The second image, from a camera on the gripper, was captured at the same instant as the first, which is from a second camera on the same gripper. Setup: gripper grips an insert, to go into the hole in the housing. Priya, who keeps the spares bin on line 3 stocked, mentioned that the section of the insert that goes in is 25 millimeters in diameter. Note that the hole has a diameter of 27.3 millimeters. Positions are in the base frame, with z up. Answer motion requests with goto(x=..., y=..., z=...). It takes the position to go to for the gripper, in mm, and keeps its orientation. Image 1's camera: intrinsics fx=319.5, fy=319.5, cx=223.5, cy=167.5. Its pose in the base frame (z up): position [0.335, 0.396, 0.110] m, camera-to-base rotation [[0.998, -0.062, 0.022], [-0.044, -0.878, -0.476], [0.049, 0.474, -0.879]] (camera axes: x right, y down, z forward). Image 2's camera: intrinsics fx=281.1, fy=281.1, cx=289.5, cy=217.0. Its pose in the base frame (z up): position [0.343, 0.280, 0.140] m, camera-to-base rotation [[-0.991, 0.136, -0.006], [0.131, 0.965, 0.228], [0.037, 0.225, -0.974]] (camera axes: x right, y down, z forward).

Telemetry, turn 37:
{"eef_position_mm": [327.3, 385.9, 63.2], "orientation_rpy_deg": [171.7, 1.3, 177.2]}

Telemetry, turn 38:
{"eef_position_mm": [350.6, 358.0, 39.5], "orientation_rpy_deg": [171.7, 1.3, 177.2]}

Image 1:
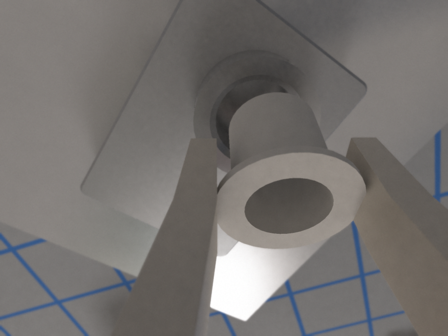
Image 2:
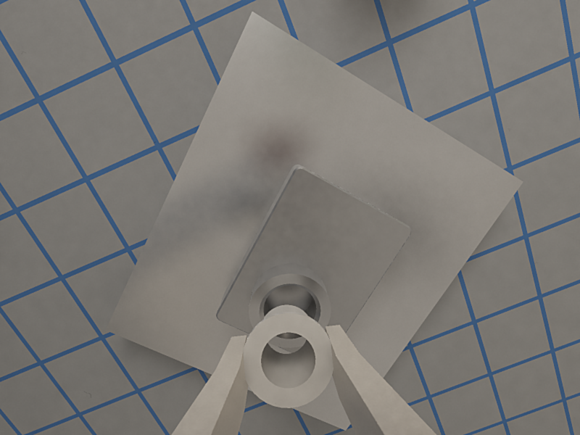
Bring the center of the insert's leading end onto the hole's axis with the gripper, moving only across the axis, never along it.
goto(x=348.2, y=355.7, z=39.5)
